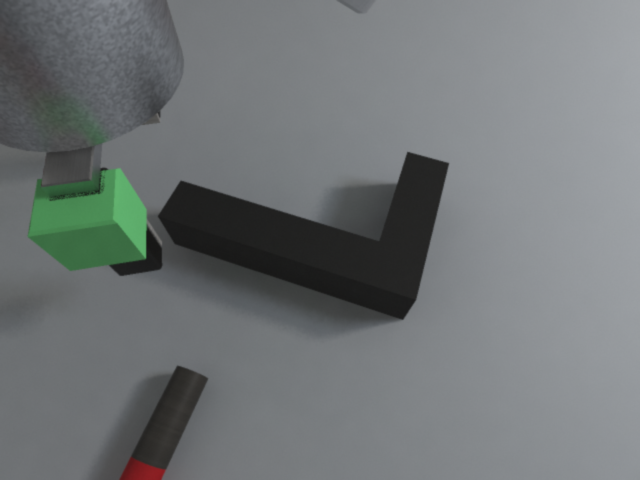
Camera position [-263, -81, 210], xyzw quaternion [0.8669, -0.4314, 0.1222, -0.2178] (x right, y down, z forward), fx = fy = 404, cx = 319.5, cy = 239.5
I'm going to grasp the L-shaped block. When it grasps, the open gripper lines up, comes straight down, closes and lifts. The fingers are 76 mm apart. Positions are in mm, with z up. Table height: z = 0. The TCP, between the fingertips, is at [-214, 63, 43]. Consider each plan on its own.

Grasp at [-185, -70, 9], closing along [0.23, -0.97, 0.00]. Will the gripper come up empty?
Yes.

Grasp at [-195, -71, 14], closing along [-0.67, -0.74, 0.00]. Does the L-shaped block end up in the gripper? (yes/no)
no

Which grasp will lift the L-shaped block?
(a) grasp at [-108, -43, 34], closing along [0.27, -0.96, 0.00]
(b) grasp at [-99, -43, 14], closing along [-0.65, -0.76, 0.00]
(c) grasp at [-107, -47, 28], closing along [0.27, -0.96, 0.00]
(c)

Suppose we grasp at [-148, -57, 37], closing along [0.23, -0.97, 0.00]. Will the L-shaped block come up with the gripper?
No.
